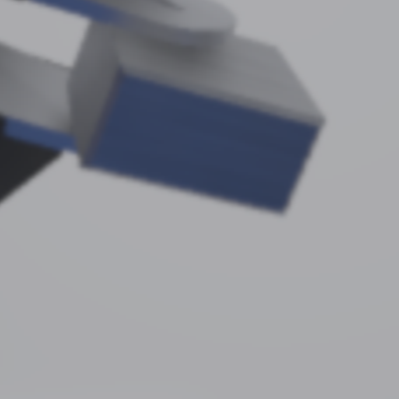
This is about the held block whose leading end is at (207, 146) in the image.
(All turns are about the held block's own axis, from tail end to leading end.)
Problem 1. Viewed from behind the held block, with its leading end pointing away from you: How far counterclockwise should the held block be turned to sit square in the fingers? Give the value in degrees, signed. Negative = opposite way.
-7
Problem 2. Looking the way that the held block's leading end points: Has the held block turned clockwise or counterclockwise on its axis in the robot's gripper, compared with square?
Counterclockwise
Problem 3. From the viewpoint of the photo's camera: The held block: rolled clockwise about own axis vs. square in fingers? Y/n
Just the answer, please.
Yes
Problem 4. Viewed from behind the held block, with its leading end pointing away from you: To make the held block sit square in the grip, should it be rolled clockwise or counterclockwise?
Clockwise
